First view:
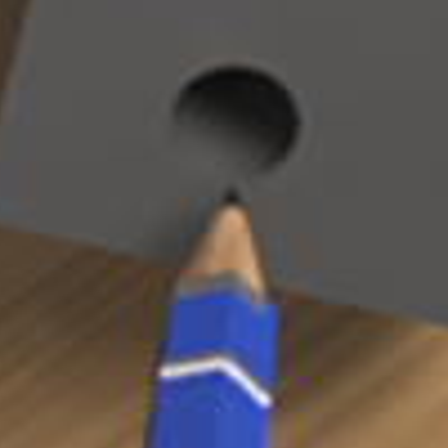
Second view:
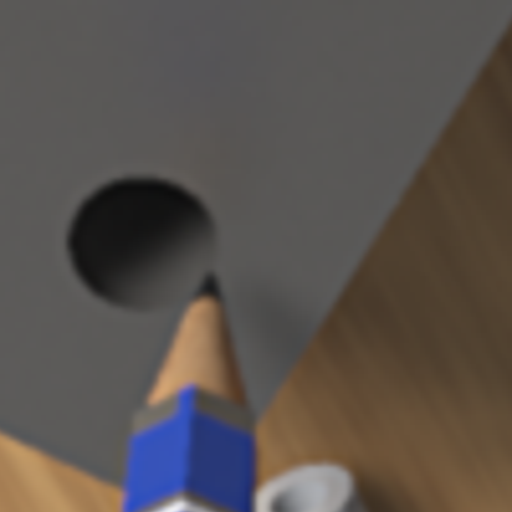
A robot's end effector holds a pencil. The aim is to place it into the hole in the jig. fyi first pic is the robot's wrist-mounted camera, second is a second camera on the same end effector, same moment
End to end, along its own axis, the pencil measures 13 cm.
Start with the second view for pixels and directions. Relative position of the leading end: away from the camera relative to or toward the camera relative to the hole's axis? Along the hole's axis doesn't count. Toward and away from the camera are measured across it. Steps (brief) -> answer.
The second view: leading end at (210, 277), hole at (143, 244)
The first view: leading end at (232, 192), hole at (234, 124)
Let g be the gap along the axis, d the offset away from the second view's camera, and s the offset to the right in the second view
s ≈ 5.8 mm
In the second view it looks 2.2 mm out along the axis: 0.46 g + 0.89 d - 0.02 s = 2.2
In the first view it looks -0.6 mm across the axis (right is positive): -1.0 d + 0.08 s = -0.6
Solving: g = 3.0 mm, d = 1.1 mm
=> Away
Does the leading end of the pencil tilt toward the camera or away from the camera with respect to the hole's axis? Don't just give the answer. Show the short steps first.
If it were straight, the pencil would be seen about 28° from end-on
It's seen about 34° from end-on
Its back end leans 34 - 28 = 6° away from the camera, so its leading end points toward the camera
=> Toward
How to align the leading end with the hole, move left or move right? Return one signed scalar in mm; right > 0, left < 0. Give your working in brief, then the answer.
Leading end at (210, 277), hole at (143, 244)
Gap along the axis ≈ 3.0 mm
Pushed straight in, it lands at (211, 261)
Its miss has a component of 68.9 px right
Scale that way ≈ 11.91 px/mm
Offset = 68.9 / 11.91 = 5.8 mm
=> -5.8
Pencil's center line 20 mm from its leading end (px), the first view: (219, 304)
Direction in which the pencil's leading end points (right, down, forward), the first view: [0.09, -0.35, 0.93]
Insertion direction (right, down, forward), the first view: [0.00, -0.35, 0.94]
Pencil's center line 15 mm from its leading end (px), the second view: (201, 384)
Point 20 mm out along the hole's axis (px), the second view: (131, 365)
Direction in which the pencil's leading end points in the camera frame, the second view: [0.06, -0.46, 0.89]
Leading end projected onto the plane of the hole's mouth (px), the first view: (231, 177)
